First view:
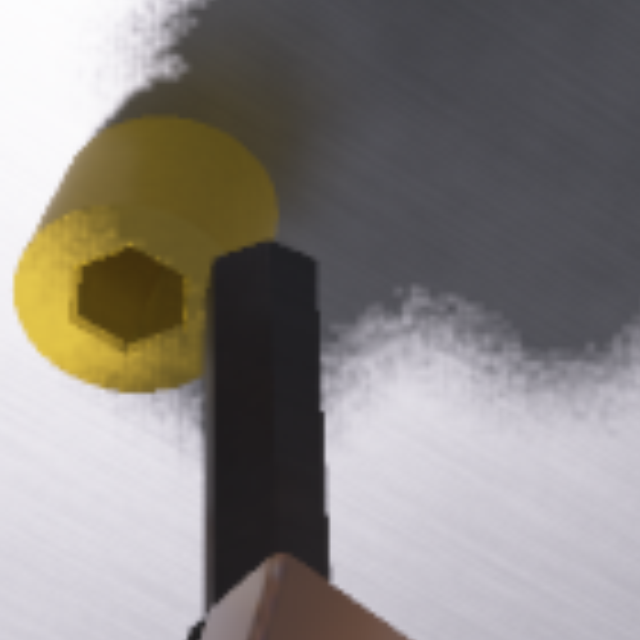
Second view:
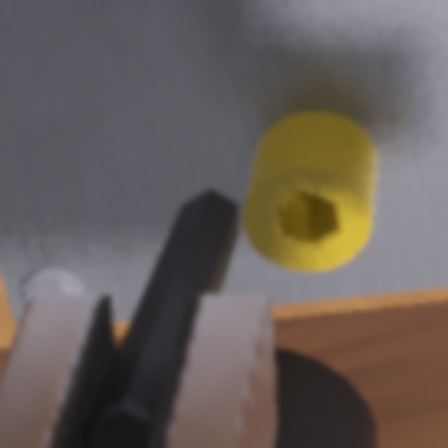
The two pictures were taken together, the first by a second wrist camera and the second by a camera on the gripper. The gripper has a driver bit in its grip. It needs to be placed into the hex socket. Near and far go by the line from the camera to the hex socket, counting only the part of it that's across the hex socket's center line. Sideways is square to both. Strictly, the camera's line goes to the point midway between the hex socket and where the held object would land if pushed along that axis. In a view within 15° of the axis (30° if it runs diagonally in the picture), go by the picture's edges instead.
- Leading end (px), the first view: [260, 272]
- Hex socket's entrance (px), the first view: [129, 300]
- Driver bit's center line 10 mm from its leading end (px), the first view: [263, 424]
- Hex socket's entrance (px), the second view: [307, 220]
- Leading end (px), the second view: [210, 218]
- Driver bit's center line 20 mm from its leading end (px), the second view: [172, 319]
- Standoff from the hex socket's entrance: 3.2 mm
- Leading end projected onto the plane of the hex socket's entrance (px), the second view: [216, 196]
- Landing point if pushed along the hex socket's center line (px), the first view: [273, 237]

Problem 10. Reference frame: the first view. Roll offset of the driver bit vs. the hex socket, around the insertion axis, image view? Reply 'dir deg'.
cw 8

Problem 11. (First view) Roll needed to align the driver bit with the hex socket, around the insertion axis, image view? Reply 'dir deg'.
ccw 8

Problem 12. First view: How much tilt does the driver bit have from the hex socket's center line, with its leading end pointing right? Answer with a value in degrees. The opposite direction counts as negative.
-17

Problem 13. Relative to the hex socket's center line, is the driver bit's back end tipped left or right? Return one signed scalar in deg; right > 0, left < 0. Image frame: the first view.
17

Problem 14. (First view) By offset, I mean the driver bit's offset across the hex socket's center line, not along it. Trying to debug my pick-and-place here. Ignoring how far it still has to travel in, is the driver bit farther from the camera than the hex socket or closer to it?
Closer

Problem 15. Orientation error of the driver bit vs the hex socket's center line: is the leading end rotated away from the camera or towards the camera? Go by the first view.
Towards

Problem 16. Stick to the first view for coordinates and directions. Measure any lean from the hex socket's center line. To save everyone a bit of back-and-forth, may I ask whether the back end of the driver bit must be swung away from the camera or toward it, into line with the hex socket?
Toward

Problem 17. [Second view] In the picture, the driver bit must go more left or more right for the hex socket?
More right

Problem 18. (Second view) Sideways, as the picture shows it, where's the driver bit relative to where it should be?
Too far left
